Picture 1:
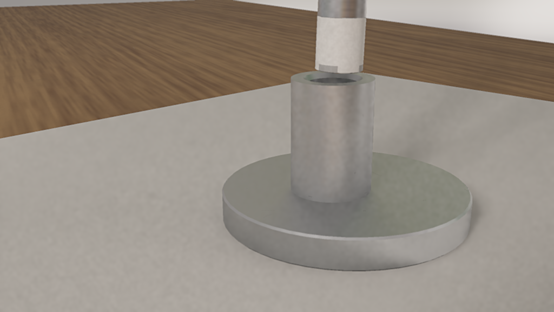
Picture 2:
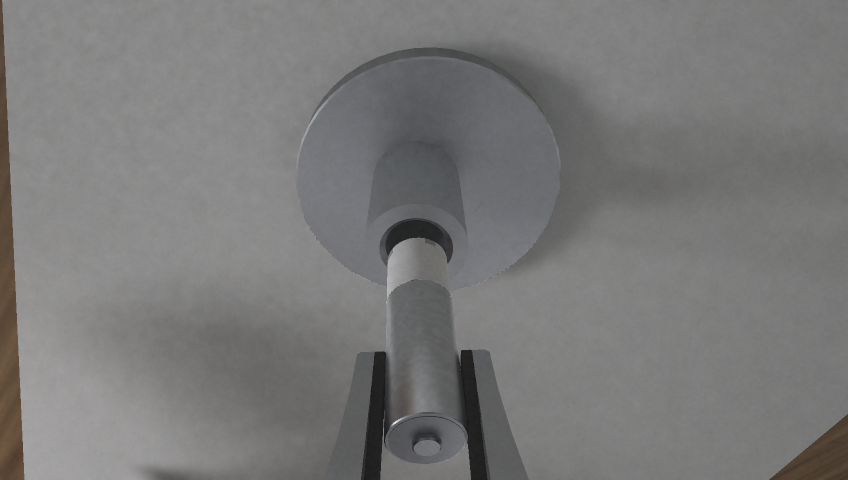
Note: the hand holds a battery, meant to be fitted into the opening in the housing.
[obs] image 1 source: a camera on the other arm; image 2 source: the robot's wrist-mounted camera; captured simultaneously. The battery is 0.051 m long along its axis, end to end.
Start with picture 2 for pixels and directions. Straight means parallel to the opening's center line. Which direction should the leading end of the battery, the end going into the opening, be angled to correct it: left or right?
right
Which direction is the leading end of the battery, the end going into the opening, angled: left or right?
left
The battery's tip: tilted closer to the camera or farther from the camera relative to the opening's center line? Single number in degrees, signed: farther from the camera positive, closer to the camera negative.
-1
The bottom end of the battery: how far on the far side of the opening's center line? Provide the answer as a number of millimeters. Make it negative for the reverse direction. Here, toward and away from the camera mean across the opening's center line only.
1.8
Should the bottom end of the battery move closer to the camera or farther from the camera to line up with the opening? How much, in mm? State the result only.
1.8 mm closer
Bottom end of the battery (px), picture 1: (338, 70)
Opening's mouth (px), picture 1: (332, 77)
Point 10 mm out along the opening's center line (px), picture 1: (333, 44)
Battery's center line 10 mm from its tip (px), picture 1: (340, 36)
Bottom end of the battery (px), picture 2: (417, 261)
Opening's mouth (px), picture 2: (416, 249)
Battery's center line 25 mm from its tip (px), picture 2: (421, 334)
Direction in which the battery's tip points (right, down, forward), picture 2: [-0.04, -0.57, 0.82]
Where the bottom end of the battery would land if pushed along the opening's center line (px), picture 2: (417, 255)
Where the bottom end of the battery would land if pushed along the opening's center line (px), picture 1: (338, 77)
